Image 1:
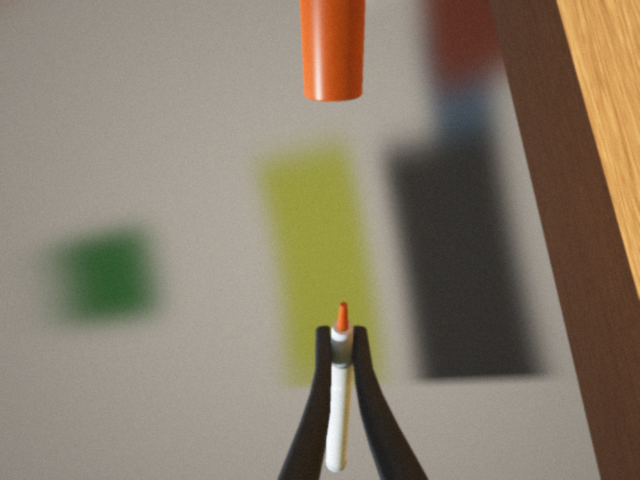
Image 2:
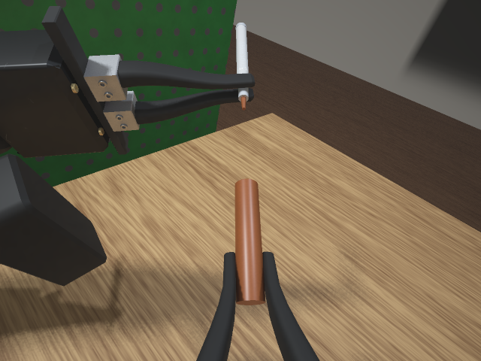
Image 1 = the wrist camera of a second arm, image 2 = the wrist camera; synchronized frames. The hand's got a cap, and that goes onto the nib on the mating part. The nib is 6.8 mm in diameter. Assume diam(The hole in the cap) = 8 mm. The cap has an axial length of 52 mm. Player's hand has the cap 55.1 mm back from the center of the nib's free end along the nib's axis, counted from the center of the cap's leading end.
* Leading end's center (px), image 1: [333, 95]
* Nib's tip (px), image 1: [343, 304]
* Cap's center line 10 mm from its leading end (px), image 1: [332, 36]
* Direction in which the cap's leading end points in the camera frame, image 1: [0.03, 0.84, 0.55]
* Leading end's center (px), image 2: [246, 184]
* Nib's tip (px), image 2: [243, 108]
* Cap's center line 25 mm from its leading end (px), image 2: [248, 233]
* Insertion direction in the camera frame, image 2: [-0.02, -0.85, 0.52]
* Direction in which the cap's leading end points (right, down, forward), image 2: [-0.02, -0.84, 0.54]
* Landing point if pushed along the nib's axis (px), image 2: [243, 103]
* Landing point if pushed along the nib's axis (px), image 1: [329, 304]

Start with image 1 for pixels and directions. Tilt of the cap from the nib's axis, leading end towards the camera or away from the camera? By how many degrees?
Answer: 0.0°

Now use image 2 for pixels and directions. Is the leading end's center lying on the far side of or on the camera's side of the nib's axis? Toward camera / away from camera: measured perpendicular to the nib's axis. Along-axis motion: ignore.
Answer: Camera's side

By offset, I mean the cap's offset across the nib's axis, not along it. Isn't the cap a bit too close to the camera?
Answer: Yes

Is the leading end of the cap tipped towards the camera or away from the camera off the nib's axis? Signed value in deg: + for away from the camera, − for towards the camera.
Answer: +1.4
